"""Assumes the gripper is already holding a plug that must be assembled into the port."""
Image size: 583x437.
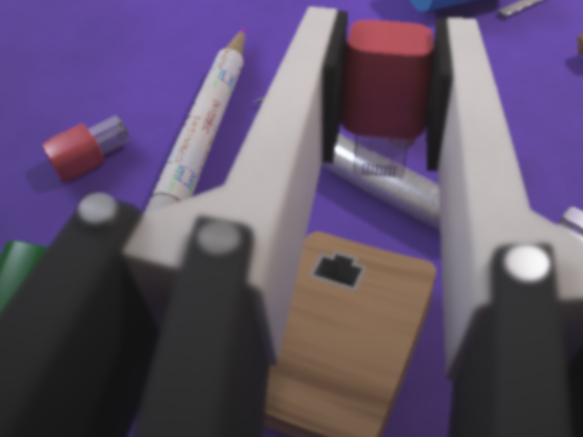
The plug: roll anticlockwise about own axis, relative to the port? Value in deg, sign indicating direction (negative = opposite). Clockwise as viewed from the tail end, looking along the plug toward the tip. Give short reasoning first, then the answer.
Across its tip, its midline runs from (354, 165) to (403, 169)
Matched to the port, that would run from (355, 161) to (402, 173)
So it's rolled about 15° anticlockwise
So: +15

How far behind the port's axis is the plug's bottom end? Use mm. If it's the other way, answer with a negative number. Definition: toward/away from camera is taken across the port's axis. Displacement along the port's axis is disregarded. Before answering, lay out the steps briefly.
Tip at (379, 167), port at (337, 271)
Gap along the axis ≈ 44.3 mm
Pushed straight in, it lands at (377, 265)
Its miss has a component of 5.1 px away from the viewer
Scale that way ≈ 2.75 px/mm
Offset = 5.1 / 2.75 = 1.9 mm
So: +1.9

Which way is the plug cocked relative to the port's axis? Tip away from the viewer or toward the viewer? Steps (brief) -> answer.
Tip at (379, 167)
30 mm back along its center line: (388, 62)
If it were straight, that would be at (380, 67)
The difference has a component of 5.2 px away from the viewer
At about 2.86 px/mm, that's 5.2 / 2.86 = 1.8 mm
Its tail end leans asin(1.8 / 30) = 3° that way, so its tip points toward the viewer
So: toward

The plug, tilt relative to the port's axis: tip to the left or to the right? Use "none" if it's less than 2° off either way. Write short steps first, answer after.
Tip at (379, 167)
30 mm back along its center line: (388, 62)
If it were straight, that would be at (380, 67)
The difference has a component of 8.6 px to the right
At about 4.9 px/mm, that's 8.6 / 4.9 = 1.8 mm
Its tail end leans asin(1.8 / 30) = 3° that way, so its tip points to the left
So: left
